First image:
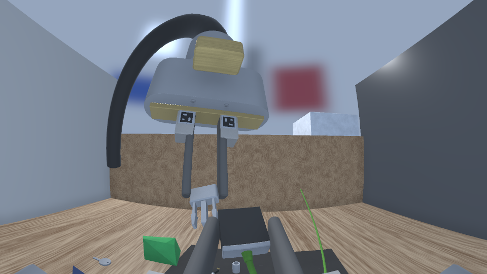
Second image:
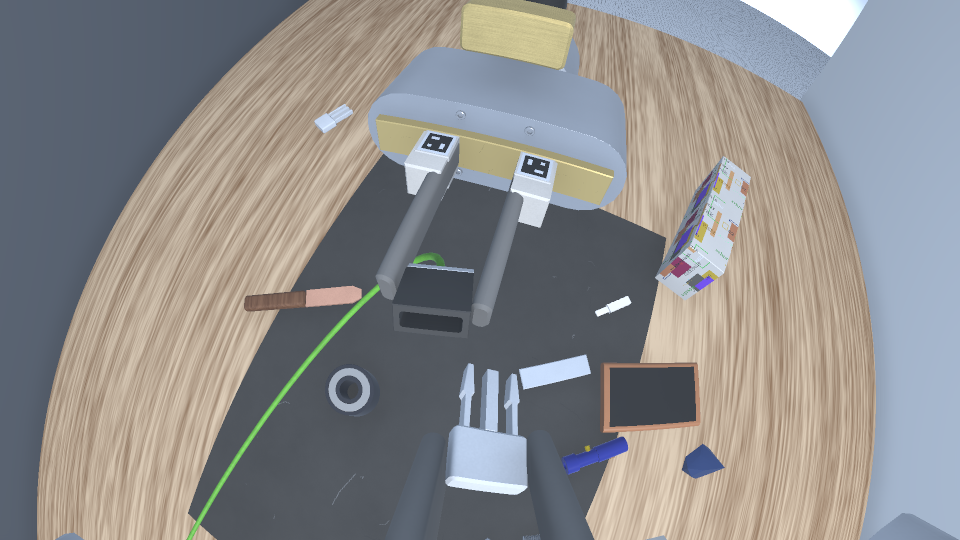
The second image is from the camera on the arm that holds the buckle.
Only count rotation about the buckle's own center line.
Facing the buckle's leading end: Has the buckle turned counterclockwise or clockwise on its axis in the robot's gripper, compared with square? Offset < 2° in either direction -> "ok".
Counterclockwise
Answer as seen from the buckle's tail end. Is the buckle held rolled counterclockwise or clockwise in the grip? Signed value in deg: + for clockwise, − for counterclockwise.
21.1
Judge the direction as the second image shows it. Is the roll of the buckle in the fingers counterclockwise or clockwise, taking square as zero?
Clockwise
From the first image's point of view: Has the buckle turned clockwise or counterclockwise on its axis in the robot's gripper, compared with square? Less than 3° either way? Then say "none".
Counterclockwise
